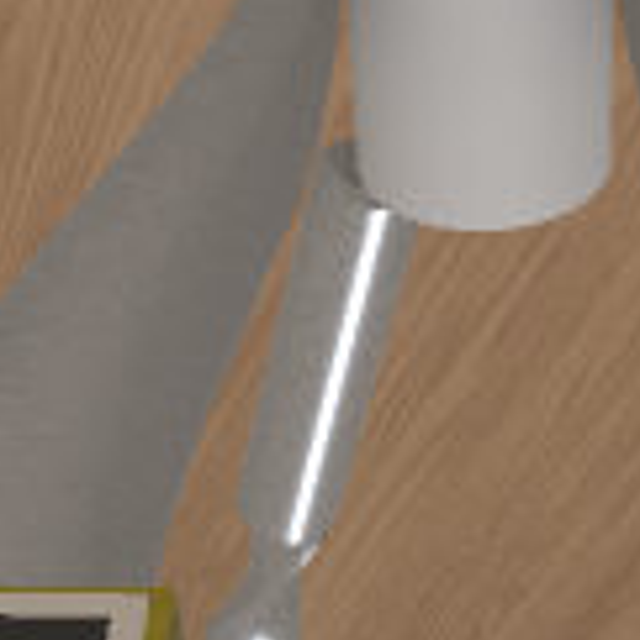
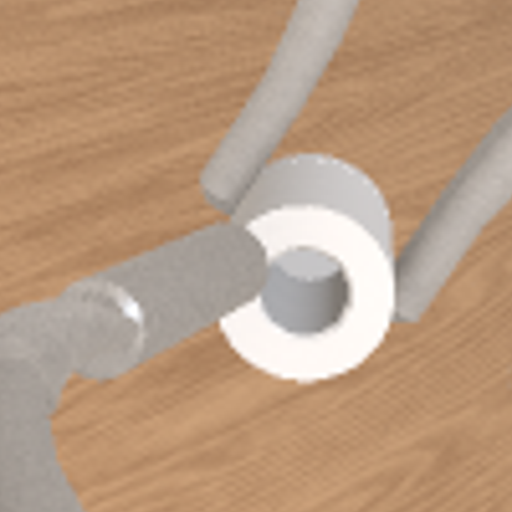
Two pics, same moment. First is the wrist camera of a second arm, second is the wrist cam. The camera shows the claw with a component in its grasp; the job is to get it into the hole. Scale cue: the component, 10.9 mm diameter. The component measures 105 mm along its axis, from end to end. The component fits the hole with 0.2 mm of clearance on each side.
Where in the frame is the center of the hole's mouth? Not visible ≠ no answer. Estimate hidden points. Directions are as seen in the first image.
[484, 158]
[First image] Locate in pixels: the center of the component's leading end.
[375, 164]
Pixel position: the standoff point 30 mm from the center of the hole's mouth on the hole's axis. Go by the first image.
[493, 408]
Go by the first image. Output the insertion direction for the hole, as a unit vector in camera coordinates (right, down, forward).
[-0.02, -0.90, -0.44]
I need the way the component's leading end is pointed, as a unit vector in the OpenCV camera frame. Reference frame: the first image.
[0.24, -0.86, -0.45]
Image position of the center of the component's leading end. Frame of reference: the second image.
[230, 264]
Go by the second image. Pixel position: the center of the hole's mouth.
[304, 294]
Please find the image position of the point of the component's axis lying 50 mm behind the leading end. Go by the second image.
[82, 336]
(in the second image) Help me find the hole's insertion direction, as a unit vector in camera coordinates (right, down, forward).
[0.21, -0.39, 0.90]
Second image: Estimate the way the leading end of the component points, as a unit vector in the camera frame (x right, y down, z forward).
[0.44, -0.27, 0.86]
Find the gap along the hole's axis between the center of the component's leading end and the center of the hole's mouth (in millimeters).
1.3 mm
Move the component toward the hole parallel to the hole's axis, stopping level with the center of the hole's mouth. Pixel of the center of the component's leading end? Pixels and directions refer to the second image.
[230, 261]
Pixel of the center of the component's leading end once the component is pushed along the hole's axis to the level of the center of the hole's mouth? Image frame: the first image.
[374, 152]
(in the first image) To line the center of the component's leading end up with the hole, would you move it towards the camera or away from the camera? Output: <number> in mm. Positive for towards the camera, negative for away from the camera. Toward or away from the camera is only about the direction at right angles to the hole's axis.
1.9
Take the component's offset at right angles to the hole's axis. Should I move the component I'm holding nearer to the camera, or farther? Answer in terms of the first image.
I should move it nearer.
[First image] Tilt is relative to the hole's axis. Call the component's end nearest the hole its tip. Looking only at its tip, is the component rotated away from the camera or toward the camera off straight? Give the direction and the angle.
Toward the camera, 2.8°
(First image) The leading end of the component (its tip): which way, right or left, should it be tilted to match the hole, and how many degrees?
Left, 15.1°
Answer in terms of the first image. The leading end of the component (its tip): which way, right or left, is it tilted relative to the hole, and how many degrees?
Right, 15.1°
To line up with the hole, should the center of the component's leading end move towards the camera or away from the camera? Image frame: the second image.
Away
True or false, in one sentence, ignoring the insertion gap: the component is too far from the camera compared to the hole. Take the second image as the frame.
False, it is not too far from the camera.
